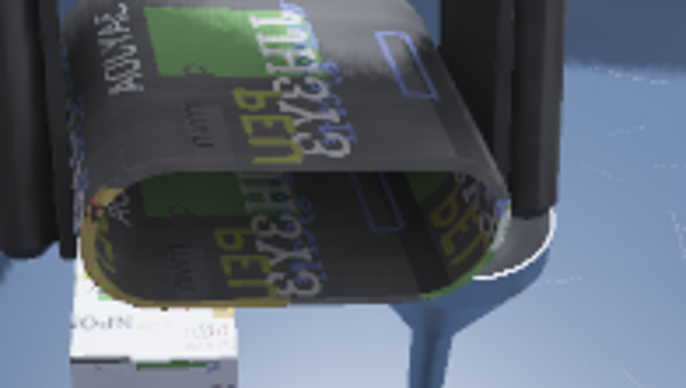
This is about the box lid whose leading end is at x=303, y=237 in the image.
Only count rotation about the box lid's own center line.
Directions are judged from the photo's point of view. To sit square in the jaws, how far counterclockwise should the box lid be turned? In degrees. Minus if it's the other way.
5

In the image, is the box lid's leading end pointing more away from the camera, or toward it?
toward
